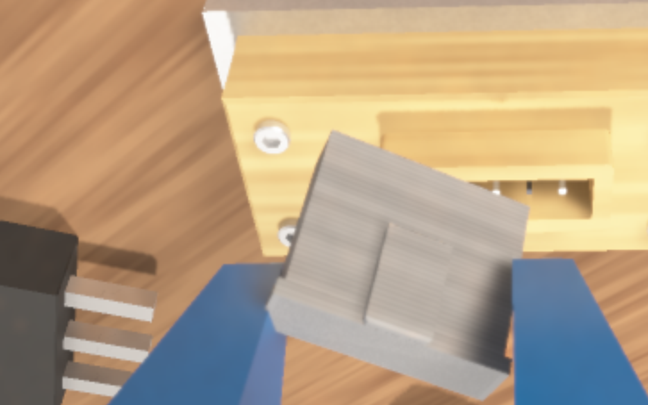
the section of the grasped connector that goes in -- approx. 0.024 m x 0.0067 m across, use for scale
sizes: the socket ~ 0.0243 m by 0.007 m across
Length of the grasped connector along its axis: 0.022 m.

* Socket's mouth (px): [496, 200]
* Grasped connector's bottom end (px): [423, 182]
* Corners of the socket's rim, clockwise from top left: [397, 182], [594, 178], [591, 218], [402, 222]
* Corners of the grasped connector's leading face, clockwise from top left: [332, 127], [530, 204], [506, 233], [316, 160]
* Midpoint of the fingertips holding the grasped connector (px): [399, 271]
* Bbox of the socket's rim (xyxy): [397, 178, 594, 222]
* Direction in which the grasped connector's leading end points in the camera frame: [0.15, -0.82, 0.55]
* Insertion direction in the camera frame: [0.00, -0.75, 0.67]
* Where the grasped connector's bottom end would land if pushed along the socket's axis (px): [426, 139]
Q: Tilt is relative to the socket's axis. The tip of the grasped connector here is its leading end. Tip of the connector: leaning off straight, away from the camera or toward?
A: Toward
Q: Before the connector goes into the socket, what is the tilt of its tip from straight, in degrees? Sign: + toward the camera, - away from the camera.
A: +8°
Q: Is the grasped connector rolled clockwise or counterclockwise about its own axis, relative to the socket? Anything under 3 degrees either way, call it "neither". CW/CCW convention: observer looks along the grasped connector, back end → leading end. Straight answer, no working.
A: Clockwise
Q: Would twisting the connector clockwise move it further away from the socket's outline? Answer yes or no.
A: Yes
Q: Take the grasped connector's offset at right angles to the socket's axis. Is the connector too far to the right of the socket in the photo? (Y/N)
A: N
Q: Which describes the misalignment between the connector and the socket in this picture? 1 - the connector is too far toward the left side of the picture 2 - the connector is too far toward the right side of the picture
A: 1
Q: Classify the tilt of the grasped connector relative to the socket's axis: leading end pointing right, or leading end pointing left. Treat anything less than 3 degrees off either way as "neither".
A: Right
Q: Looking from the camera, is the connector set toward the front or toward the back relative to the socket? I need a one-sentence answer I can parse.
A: It is set toward the front.
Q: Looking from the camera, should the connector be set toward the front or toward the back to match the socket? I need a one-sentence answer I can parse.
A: It should be set toward the back.
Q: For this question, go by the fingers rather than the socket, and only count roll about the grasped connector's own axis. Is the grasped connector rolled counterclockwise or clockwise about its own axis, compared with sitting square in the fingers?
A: Clockwise
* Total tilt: 12 degrees
